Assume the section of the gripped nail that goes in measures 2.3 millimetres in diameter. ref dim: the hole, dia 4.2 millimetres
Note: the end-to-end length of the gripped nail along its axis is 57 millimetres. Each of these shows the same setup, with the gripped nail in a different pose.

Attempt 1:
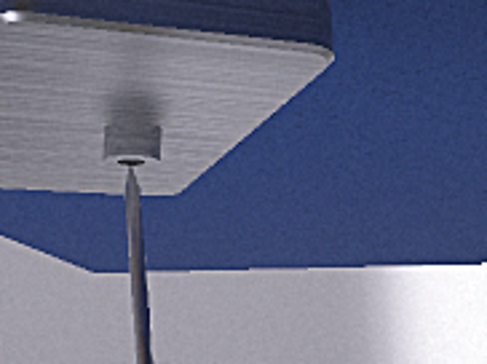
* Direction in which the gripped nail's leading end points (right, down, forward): [-0.13, -0.91, 0.40]

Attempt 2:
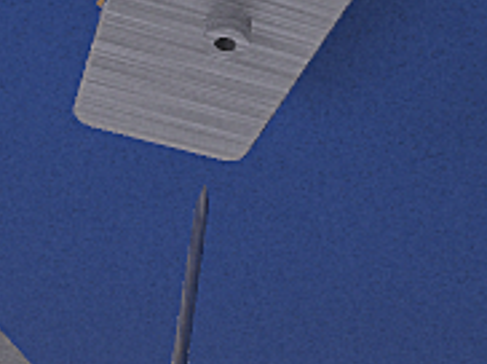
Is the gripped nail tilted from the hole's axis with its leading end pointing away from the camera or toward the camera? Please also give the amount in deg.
0°
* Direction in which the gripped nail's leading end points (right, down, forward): [0.10, -0.75, 0.65]

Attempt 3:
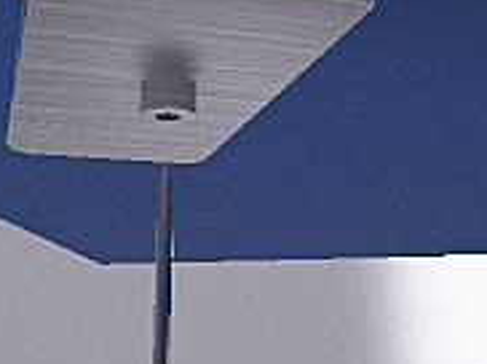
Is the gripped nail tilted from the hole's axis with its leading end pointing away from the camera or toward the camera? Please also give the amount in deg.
0°
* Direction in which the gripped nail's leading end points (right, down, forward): [-0.01, -0.91, 0.41]

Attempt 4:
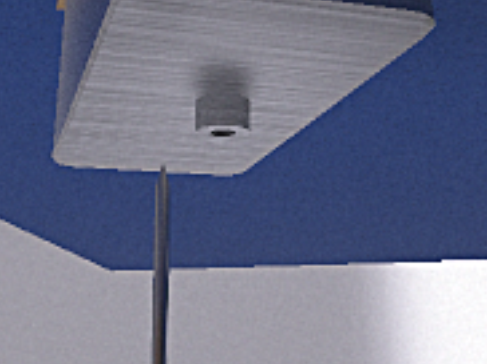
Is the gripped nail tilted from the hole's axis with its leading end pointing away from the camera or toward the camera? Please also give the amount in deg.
1° away
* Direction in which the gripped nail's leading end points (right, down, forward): [-0.02, -0.91, 0.42]

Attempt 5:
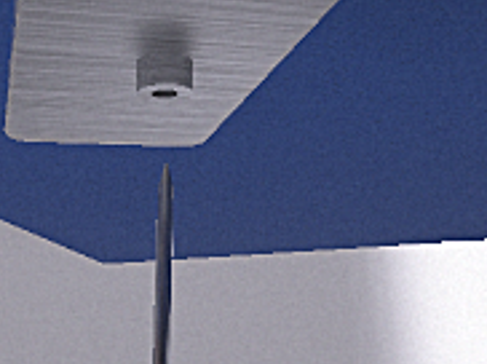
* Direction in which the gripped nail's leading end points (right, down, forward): [-0.01, -0.91, 0.41]

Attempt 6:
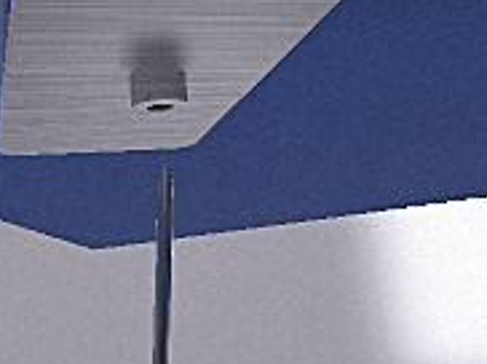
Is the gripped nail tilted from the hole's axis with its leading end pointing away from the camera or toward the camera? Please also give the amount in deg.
2° away
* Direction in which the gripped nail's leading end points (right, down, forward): [-0.01, -0.91, 0.41]

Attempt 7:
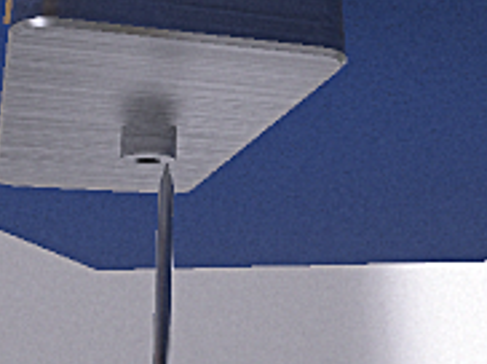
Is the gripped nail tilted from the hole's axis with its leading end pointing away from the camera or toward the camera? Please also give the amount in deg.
0°
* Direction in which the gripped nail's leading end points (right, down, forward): [-0.01, -0.91, 0.40]

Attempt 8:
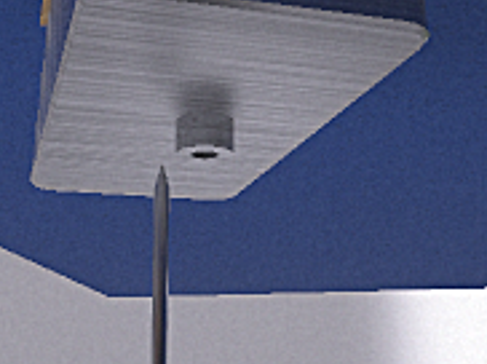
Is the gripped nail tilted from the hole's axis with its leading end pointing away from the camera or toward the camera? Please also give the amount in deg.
0°
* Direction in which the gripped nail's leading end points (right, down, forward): [-0.03, -0.90, 0.44]
